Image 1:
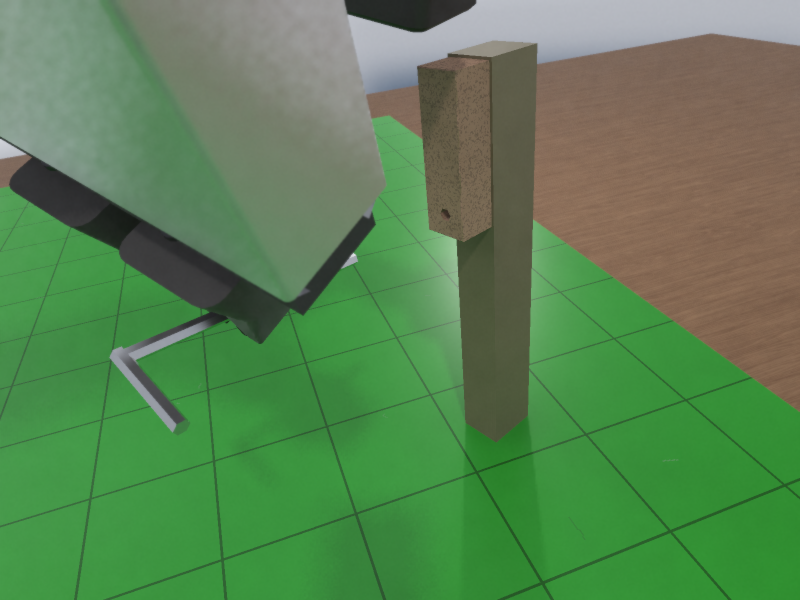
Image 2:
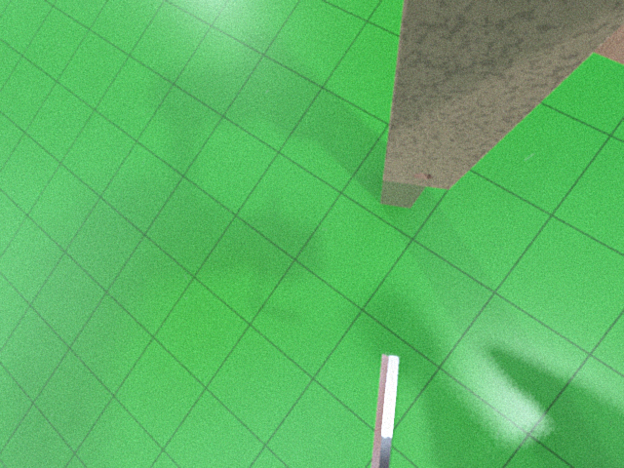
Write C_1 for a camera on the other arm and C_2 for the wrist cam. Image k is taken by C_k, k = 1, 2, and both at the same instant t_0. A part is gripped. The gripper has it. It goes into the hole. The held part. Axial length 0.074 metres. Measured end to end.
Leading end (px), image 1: (353, 258)
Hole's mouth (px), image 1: (445, 214)
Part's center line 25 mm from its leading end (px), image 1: (288, 286)
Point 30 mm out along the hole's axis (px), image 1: (380, 247)
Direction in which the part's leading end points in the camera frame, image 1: [0.68, -0.35, 0.64]
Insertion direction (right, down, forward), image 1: [0.74, -0.41, 0.54]
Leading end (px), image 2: (391, 354)
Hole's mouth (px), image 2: (423, 176)
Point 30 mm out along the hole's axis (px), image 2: (398, 304)
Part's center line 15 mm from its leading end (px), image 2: (384, 428)
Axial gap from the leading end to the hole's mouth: 41 mm
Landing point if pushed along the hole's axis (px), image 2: (424, 175)
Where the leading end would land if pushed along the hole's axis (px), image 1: (445, 212)

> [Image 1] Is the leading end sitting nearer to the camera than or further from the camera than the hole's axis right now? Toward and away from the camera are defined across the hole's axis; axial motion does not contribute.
Nearer

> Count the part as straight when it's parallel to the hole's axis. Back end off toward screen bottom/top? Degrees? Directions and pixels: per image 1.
Toward screen top, 2°

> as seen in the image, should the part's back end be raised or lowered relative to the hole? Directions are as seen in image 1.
it should be lowered.

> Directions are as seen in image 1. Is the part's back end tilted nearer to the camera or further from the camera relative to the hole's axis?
Nearer

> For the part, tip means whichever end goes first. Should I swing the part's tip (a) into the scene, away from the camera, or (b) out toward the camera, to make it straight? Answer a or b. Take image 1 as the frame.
b

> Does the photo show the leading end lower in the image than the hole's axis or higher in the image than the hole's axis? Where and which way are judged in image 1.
Higher
